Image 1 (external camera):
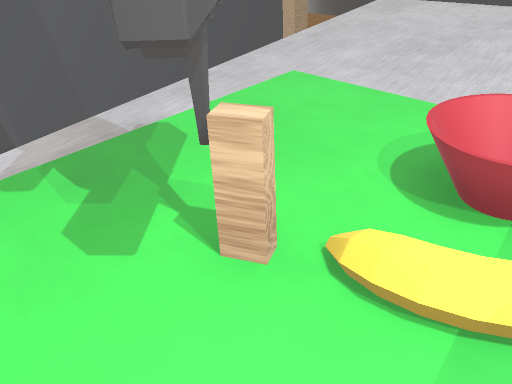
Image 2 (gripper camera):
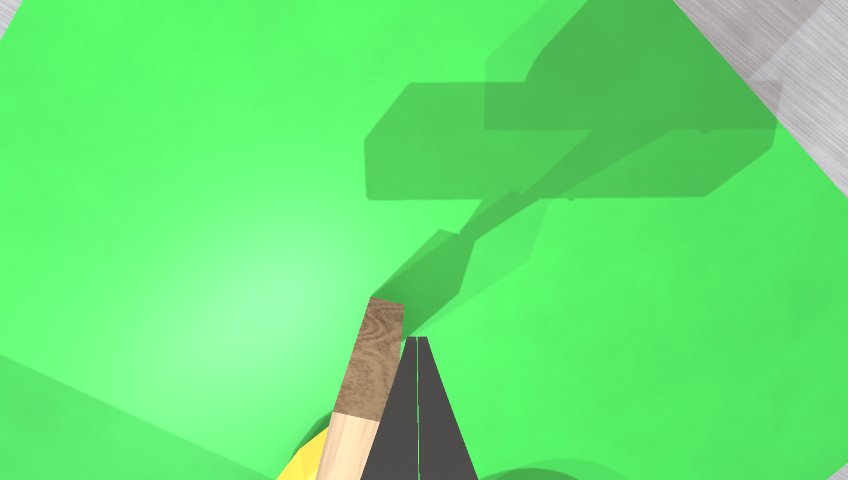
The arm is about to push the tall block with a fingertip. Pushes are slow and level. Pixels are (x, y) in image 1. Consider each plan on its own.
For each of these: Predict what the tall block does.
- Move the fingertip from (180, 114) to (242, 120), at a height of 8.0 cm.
It starts to tip over.
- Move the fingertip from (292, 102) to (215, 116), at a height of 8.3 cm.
It starts to tip over.
